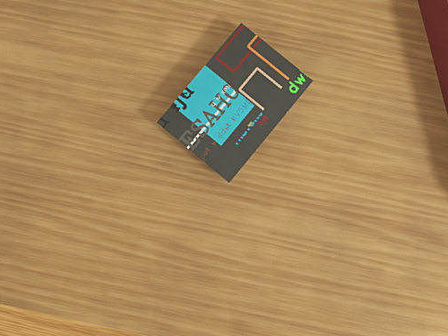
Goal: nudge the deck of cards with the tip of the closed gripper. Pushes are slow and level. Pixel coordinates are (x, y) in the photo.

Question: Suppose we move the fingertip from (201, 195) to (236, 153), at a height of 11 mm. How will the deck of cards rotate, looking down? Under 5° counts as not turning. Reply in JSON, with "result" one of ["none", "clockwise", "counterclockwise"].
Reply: {"result": "counterclockwise"}
